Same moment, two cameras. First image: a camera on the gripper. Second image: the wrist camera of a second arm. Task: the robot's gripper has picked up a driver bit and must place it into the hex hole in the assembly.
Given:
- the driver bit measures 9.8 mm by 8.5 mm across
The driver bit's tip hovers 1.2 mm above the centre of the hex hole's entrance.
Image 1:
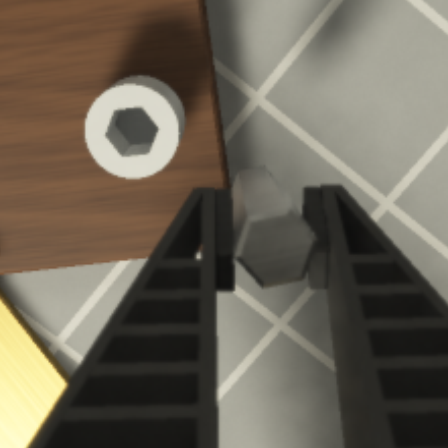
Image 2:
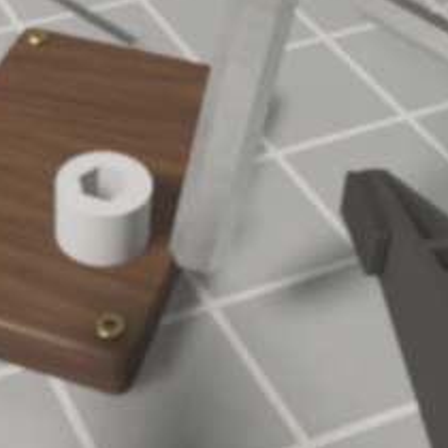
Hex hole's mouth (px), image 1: (131, 132)
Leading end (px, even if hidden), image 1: (255, 190)
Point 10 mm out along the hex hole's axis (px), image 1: (123, 142)
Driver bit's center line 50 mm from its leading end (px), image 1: (266, 222)
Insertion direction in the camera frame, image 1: [0.06, -0.26, 0.96]
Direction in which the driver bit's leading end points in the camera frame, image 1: [0.00, -0.12, 0.99]
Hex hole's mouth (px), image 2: (103, 183)
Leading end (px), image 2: (196, 257)
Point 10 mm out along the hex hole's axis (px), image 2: (105, 141)
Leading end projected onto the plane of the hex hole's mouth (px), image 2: (196, 262)
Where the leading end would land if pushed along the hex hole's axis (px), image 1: (255, 188)
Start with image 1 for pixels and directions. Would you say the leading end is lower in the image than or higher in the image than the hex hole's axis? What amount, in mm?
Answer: Lower, 10 mm
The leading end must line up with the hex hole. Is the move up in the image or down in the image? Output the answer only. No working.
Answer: Up
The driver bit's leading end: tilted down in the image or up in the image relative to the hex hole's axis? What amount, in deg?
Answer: Down, 8°
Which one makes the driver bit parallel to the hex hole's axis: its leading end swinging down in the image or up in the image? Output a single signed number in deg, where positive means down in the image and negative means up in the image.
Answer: -8
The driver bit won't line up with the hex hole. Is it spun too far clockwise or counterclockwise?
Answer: It's spun 5° too far counterclockwise.
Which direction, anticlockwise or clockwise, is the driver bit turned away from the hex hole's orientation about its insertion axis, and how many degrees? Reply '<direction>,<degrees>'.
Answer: anticlockwise,5
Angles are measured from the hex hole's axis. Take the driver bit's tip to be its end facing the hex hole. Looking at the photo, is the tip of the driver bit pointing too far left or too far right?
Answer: It's pointing too far left.
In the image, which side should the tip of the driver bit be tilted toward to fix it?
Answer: Right
